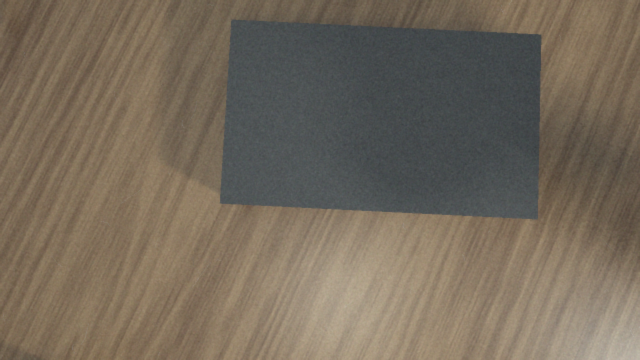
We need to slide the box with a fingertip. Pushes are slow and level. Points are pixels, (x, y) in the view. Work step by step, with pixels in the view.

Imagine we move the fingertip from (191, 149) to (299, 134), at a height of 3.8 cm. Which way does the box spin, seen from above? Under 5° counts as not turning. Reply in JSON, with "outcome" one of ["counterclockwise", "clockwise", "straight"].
Center of mass: (377, 124)
Looking along the push, its line passes 0.2 cm right of the center of mass.
That leaves almost no lever to turn it.
Answer: {"outcome": "straight"}
